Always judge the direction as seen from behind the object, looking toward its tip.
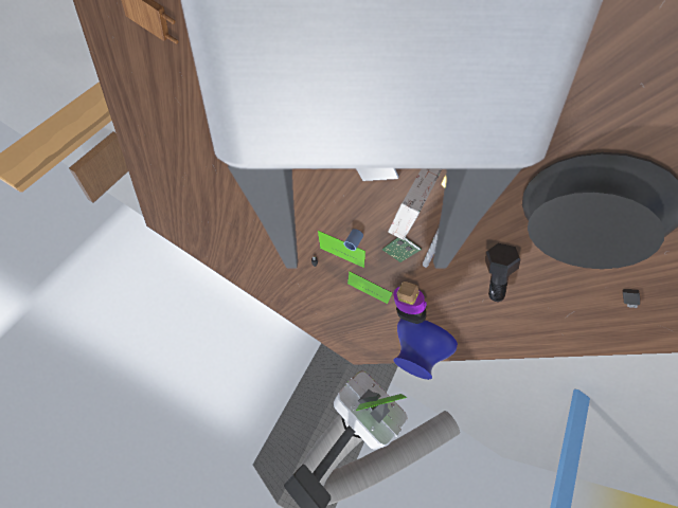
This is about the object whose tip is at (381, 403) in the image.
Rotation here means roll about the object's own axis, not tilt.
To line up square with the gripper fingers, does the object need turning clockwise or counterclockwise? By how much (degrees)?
Clockwise, 31°
